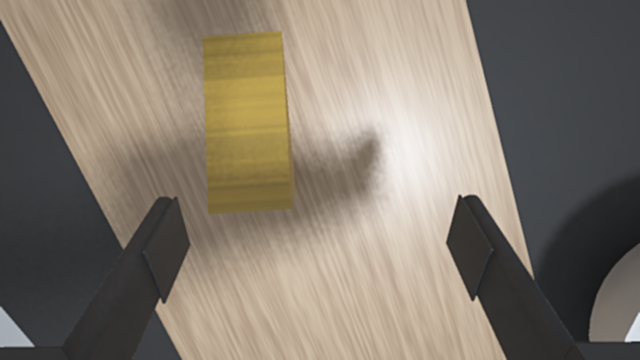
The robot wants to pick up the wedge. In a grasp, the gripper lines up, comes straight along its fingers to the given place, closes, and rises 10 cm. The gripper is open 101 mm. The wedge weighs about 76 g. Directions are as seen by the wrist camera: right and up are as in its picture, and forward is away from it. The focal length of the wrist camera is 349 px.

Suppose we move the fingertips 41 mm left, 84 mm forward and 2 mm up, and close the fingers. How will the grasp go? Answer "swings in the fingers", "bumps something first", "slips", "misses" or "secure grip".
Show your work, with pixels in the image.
Open fingertips: (171, 202) and (334, 201)
Their height above the table: 7 mm
Way in: clear.
The fingers overlap it by 26 mm from their tips.
Width at the pads: 44 mm
Once gripped, the pads press on it head-on.
Weight: about 76 g
Center of mass: (251, 142)
The pads can hold that.
Answer: secure grip

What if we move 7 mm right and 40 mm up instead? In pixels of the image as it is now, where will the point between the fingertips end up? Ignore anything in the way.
(336, 115)

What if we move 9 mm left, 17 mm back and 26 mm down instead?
(290, 306)

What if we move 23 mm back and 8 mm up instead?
(317, 204)

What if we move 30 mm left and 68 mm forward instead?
(265, 206)

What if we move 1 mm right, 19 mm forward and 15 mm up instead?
(320, 180)

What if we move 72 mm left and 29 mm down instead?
(128, 297)

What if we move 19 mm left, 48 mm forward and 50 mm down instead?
(282, 307)

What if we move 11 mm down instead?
(318, 249)
